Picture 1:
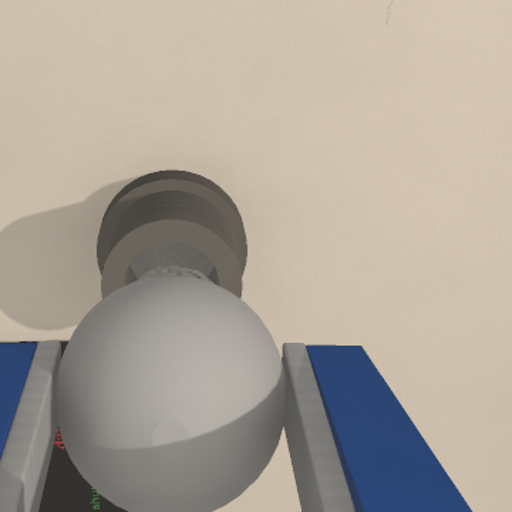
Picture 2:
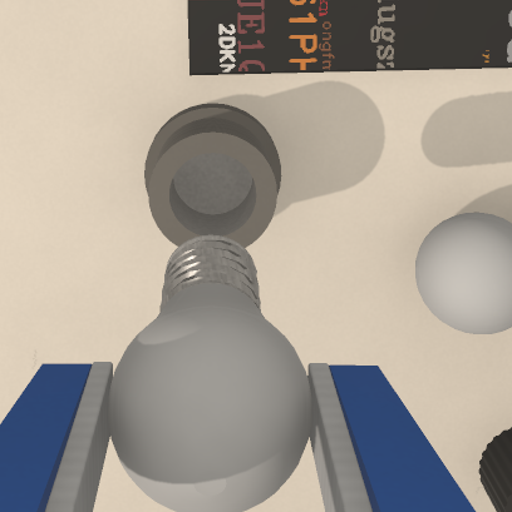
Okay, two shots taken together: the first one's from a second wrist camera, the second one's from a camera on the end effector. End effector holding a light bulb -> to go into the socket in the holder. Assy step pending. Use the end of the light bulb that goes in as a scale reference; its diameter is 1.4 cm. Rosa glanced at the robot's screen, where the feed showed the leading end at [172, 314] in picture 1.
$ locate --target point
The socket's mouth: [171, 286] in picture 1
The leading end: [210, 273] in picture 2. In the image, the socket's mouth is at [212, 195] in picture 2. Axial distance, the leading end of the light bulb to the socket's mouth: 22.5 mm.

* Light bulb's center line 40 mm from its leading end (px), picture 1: [170, 437]
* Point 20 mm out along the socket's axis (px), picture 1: [171, 346]
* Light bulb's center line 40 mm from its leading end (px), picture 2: [210, 479]
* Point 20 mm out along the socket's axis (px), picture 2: [212, 230]
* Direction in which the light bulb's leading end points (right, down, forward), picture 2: [-0.01, -0.37, 0.93]
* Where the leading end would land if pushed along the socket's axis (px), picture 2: [211, 227]
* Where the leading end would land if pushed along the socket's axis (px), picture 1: [173, 251]
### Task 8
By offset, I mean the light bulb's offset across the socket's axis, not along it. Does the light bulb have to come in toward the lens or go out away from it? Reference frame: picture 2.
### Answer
in
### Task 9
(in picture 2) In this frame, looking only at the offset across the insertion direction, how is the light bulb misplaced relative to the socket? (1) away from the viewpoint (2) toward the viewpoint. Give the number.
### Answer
1
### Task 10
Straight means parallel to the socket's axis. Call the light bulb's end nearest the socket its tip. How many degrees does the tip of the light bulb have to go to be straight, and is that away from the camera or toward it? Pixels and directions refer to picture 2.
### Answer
10°, away from the camera
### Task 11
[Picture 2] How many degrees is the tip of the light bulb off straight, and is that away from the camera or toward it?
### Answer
10°, toward the camera
